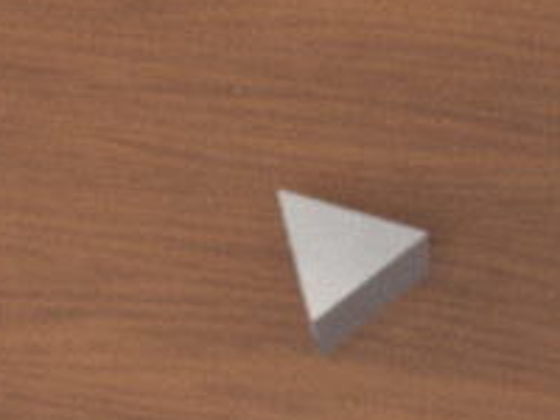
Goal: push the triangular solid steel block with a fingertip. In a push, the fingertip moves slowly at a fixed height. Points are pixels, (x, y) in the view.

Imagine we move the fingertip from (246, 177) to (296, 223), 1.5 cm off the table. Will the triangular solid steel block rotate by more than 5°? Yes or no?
No
